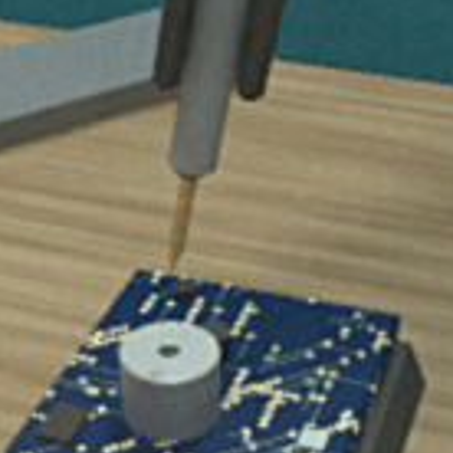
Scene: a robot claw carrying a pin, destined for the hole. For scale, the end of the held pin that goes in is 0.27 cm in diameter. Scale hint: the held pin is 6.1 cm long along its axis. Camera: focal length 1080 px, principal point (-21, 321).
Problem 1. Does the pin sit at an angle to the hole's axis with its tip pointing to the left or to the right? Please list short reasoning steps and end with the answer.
Tip at (172, 269)
30 mm back along its center line: (202, 106)
If it were straight, that would be at (167, 104)
The difference has a component of 35.5 px to the right
At about 6.7 px/mm, that's 35.5 / 6.7 = 5.3 mm
Its rear end leans asin(5.3 / 30) = 10° that way, so its tip points to the left
So: left

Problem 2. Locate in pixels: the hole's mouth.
(169, 349)

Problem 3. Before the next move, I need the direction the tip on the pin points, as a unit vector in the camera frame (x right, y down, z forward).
[-0.05, 0.80, 0.60]

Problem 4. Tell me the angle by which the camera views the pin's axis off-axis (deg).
57

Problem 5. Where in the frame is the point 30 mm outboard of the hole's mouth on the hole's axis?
(164, 201)

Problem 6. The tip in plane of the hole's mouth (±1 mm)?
no

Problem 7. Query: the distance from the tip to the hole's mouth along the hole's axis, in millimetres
16.7

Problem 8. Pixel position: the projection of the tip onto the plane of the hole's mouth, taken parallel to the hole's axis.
(174, 348)

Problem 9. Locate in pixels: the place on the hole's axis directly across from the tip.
(166, 270)
